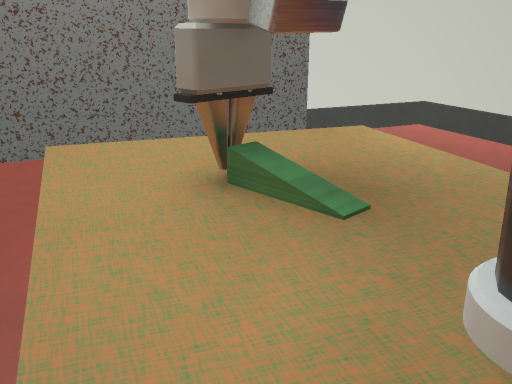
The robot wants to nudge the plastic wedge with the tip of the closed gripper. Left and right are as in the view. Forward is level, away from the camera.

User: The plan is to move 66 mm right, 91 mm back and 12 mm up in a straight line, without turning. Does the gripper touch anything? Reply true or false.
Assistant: true
